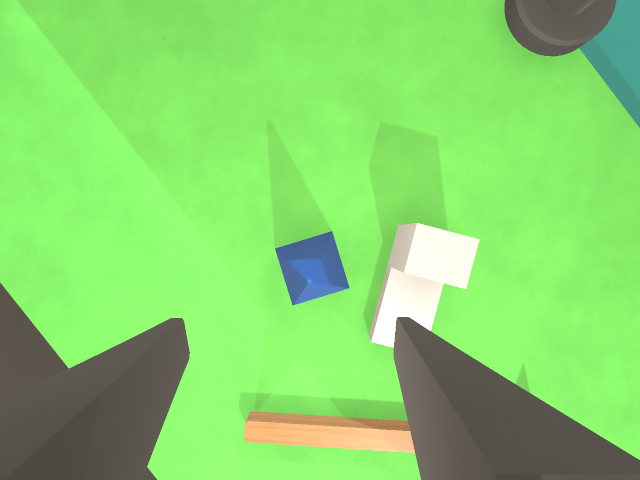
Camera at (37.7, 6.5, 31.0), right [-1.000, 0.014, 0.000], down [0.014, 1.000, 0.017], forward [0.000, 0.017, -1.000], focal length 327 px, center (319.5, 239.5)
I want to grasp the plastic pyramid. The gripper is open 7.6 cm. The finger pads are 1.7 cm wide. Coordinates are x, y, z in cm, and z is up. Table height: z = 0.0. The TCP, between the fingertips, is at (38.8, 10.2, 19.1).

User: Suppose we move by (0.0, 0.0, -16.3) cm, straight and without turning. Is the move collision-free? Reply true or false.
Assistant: true
